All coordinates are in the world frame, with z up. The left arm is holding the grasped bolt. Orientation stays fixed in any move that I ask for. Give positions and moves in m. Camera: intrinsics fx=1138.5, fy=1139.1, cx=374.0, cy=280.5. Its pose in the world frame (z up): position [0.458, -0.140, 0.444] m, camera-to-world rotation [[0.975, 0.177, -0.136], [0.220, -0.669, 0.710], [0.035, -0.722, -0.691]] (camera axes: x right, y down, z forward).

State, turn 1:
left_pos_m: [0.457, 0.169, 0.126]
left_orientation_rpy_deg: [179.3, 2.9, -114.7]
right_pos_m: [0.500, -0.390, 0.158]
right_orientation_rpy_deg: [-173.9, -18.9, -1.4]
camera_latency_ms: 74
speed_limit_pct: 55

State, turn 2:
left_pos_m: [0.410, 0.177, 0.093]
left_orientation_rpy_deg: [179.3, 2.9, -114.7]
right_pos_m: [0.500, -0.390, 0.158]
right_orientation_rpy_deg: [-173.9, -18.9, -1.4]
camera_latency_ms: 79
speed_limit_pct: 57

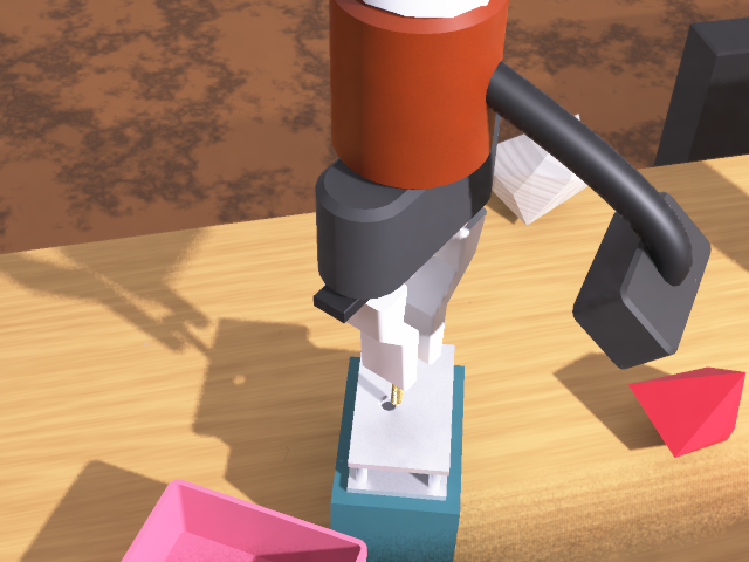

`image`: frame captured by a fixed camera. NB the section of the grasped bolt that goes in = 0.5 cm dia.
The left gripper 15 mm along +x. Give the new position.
[0.425, 0.177, 0.093]
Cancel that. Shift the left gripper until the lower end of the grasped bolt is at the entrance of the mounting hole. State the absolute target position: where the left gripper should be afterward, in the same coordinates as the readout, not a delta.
[0.407, 0.178, 0.089]
